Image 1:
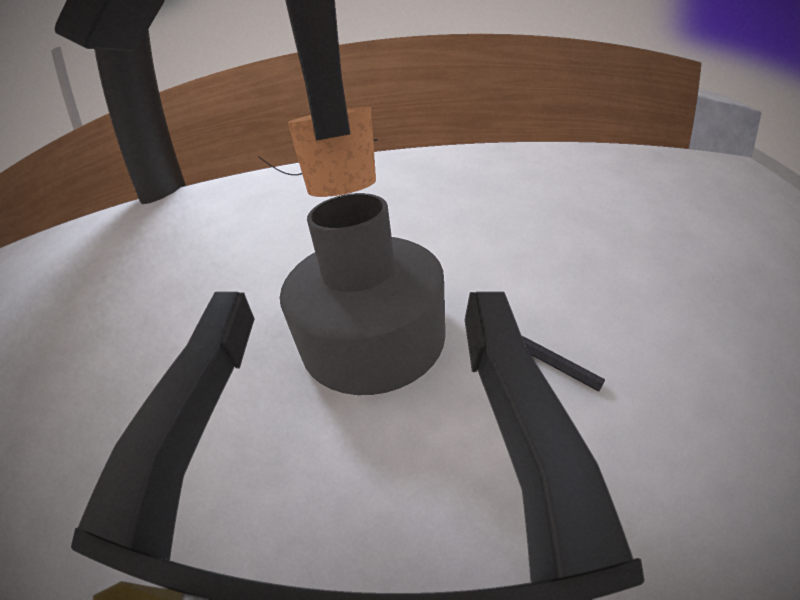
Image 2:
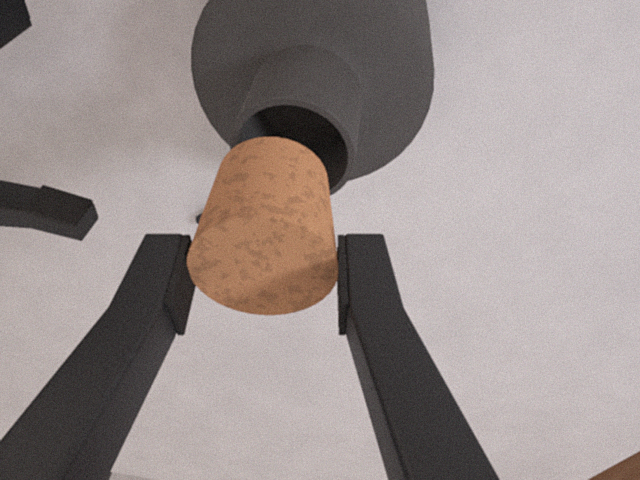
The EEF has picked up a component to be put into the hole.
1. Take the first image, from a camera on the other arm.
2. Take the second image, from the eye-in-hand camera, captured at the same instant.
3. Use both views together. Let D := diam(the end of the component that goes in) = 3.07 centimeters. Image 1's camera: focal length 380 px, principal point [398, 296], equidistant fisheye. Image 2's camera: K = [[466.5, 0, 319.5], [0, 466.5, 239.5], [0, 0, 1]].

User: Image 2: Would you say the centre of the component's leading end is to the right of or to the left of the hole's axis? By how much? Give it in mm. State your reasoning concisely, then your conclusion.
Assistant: Leading end at [273, 183], hole at [292, 155]
Gap along the axis ≈ 12.8 mm
Pushed straight in, it lands at [282, 154]
Its miss has a component of 10.1 px to the left
Scale that way ≈ 3.6 px/mm
Offset = 10.1 / 3.6 = 2.8 mm
Answer: Left, 2.8 mm
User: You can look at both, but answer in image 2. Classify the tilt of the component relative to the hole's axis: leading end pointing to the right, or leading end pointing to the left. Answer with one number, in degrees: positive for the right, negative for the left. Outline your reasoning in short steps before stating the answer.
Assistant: Leading end at [273, 183]
30 mm back along its center line: [263, 271]
If it were straight, that would be at [247, 271]
The difference has a component of 16.1 px to the right
At about 4.65 px/mm, that's 16.1 / 4.65 = 3.5 mm
Its tail end leans asin(3.5 / 30) = 7° that way, so its leading end points to the left
Answer: -7
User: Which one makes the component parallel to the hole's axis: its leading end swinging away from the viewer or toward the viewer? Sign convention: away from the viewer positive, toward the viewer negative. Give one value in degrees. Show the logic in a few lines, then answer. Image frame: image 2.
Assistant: If it were straight, the component would be seen about 41° from end-on
It's seen about 39° from end-on
Its tail end leans 41 - 39 = 2° toward the viewer, so its leading end points away from the viewer
Answer: -2
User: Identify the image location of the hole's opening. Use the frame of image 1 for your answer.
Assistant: [346, 209]
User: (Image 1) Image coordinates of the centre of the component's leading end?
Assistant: [341, 185]
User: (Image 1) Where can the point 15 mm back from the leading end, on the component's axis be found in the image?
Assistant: [335, 150]
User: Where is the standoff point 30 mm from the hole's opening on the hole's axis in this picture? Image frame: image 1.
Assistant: [334, 144]
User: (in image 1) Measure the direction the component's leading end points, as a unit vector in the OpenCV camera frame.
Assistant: [0.12, 0.84, 0.54]
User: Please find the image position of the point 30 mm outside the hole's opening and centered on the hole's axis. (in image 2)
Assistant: [271, 231]
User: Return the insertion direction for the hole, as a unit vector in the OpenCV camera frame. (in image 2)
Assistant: [0.12, -0.72, 0.69]
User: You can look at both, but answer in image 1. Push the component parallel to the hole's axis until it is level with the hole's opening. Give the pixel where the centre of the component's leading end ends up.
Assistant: [346, 212]
